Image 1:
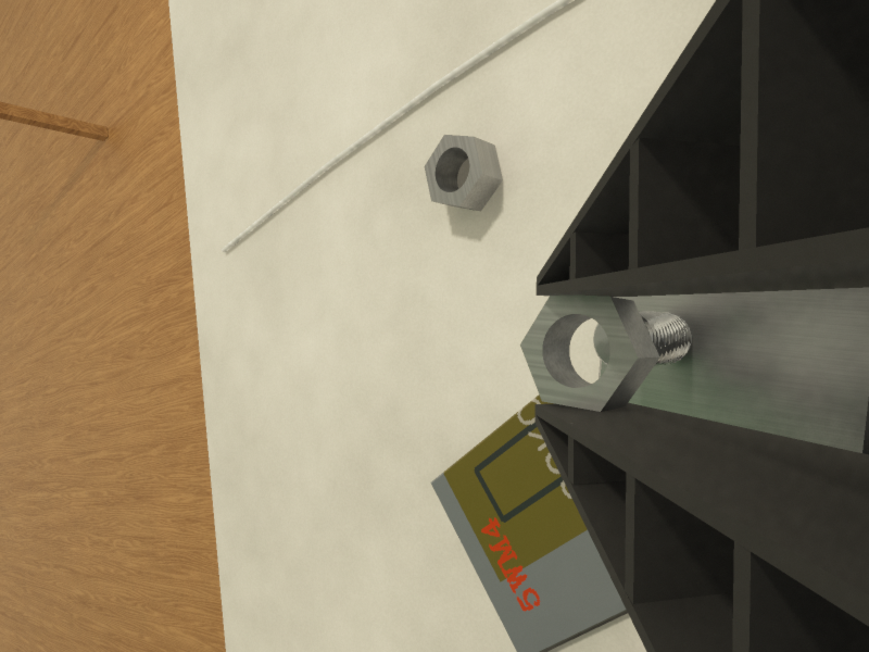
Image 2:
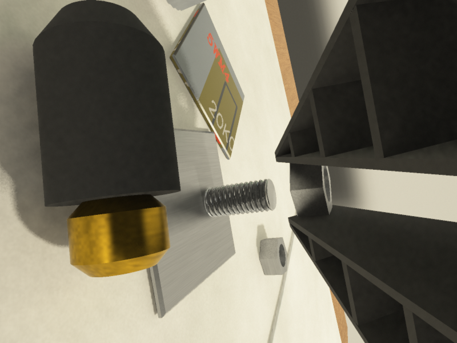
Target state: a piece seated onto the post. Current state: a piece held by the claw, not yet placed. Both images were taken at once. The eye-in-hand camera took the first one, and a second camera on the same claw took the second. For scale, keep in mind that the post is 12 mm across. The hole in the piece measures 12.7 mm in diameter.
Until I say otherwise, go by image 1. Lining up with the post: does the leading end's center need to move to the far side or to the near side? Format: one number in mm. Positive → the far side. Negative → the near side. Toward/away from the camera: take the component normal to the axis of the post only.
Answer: +0.5
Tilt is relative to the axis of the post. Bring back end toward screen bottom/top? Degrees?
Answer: Toward screen bottom, 1.8°
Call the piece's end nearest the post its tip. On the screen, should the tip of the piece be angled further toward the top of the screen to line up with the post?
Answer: Yes
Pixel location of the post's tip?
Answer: [619, 339]
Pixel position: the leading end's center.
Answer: [600, 351]
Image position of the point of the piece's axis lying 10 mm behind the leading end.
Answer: [575, 350]
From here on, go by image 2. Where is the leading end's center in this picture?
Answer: [296, 185]
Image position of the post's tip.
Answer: [271, 194]
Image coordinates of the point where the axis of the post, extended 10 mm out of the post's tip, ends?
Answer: [299, 190]
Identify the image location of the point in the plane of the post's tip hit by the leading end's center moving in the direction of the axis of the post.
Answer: [270, 189]
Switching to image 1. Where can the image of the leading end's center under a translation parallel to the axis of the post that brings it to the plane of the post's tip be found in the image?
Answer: [622, 349]
